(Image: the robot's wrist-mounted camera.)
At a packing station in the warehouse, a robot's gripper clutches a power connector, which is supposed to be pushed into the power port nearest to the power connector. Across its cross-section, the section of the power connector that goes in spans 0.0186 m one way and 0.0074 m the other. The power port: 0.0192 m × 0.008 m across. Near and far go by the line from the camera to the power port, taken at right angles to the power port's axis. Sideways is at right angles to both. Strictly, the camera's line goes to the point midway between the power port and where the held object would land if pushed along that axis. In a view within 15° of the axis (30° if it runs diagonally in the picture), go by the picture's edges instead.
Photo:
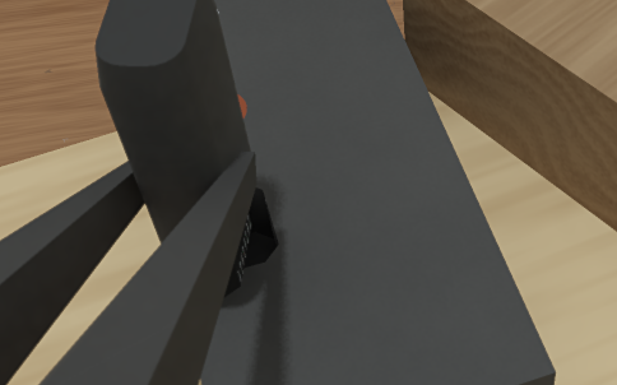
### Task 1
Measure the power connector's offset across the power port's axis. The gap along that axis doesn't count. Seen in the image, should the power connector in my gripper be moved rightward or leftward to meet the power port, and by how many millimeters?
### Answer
Rightward, 6 mm

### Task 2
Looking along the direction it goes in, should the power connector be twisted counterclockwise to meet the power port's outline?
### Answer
Yes.

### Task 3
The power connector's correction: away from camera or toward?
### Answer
Away from the camera.

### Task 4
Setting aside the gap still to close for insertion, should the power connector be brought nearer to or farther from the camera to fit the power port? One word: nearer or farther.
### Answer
farther

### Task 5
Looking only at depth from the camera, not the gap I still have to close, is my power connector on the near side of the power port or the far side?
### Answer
It's on the near side.
